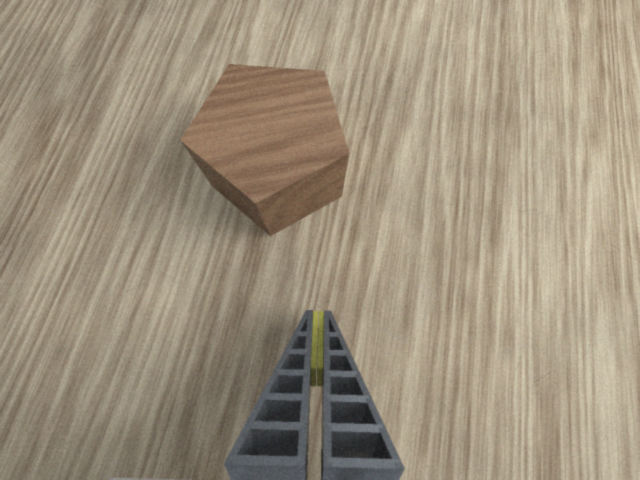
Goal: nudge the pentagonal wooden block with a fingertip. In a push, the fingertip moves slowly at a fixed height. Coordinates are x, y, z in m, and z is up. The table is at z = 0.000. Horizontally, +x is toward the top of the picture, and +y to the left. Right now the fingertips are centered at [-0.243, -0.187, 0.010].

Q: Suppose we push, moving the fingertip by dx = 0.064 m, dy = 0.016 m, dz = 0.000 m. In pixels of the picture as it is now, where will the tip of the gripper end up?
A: [285, 183]

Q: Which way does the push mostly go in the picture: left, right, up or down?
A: up

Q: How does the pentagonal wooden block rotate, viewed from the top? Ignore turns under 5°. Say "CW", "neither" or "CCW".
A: neither
